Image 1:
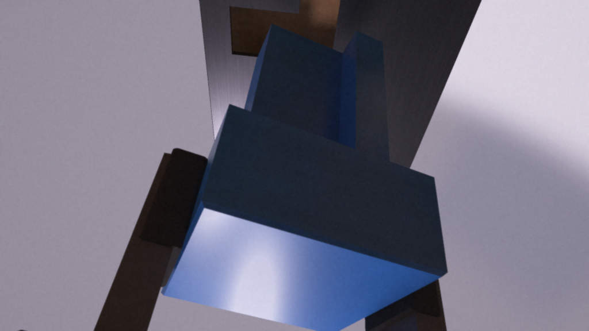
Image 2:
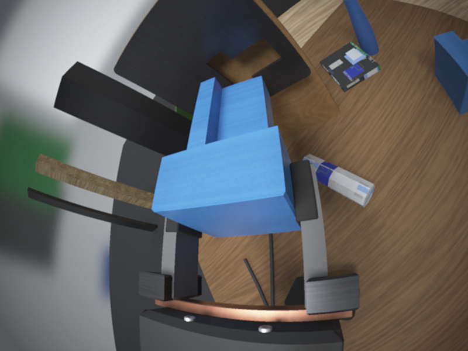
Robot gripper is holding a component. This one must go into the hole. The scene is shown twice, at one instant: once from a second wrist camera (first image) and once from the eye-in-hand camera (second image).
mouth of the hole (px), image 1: (282, 37)
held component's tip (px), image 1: (311, 61)
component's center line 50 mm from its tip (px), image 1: (300, 154)
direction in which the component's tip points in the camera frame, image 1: [0.10, -0.78, 0.62]
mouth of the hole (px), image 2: (248, 64)
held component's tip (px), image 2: (239, 93)
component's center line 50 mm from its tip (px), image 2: (238, 147)
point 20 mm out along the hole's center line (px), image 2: (250, 79)
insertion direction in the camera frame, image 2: [-0.01, -0.90, 0.43]
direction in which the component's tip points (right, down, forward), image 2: [0.02, -0.88, 0.47]
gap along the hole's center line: 22 mm
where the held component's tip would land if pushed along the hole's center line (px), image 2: (238, 76)
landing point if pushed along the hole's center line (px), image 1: (314, 32)

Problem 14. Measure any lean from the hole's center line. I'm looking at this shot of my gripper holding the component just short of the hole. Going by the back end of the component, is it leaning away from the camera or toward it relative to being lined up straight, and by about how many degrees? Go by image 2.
Toward the camera, 3°

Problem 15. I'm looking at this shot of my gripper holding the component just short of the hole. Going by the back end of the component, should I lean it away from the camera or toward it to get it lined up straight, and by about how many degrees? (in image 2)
Away from the camera, 3°

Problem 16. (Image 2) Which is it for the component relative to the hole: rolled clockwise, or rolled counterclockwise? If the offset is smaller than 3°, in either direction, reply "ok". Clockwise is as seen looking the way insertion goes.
clockwise

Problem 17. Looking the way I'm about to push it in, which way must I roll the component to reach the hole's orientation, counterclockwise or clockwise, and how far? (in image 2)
Counterclockwise, 19°.

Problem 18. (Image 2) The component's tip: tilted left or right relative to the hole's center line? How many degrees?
right, 1°

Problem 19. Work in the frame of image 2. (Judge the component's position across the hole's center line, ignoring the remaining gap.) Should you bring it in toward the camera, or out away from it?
In toward the camera

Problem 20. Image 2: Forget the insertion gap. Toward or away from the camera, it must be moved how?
Toward the camera

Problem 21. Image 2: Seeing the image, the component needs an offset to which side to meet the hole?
The right
